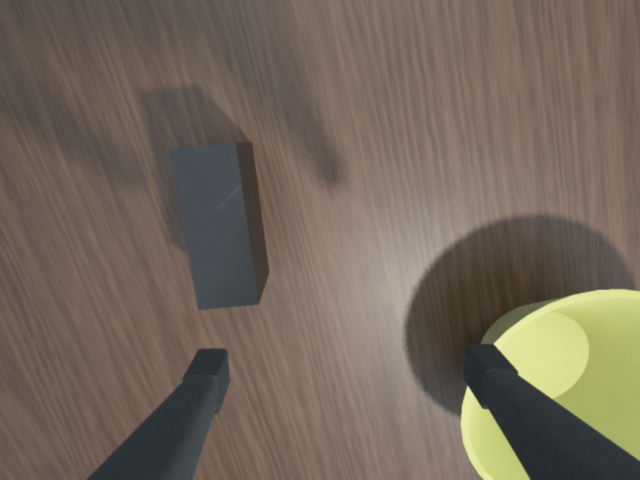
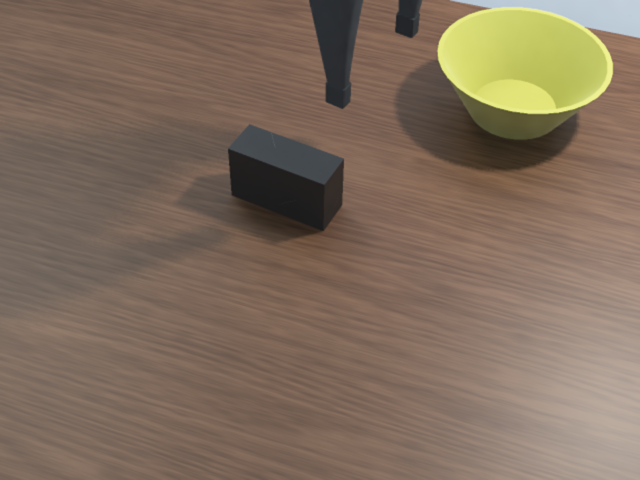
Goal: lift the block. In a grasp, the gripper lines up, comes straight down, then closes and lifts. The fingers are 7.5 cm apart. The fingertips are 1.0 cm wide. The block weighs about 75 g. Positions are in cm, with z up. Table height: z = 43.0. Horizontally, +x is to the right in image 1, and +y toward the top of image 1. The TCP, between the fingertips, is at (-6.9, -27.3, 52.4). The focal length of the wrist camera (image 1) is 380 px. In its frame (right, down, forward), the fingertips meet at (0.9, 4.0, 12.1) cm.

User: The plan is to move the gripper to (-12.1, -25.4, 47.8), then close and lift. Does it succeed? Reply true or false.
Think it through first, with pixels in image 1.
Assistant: Open fingertips: (125, 263) and (305, 261)
Their height above the table: 4.8 cm
Way in: clear.
Between the pads: nothing. They close 0.5 cm short of it.
Answer: false
